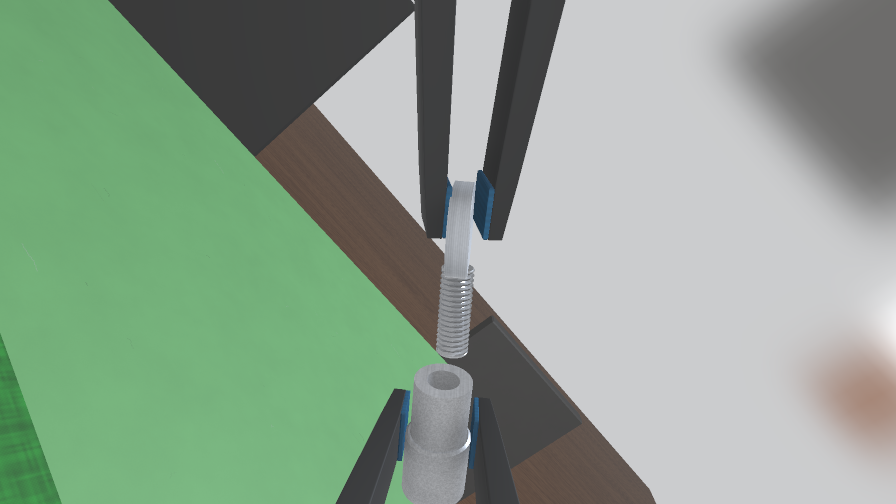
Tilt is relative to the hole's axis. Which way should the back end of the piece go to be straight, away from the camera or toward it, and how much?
Toward the camera, 5 degrees.

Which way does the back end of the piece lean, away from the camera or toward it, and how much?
Away from the camera, 5 degrees.

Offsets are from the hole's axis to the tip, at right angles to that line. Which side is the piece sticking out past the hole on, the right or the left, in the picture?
right

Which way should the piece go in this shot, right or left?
It should go left.

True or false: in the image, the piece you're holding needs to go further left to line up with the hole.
True

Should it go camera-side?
Yes.
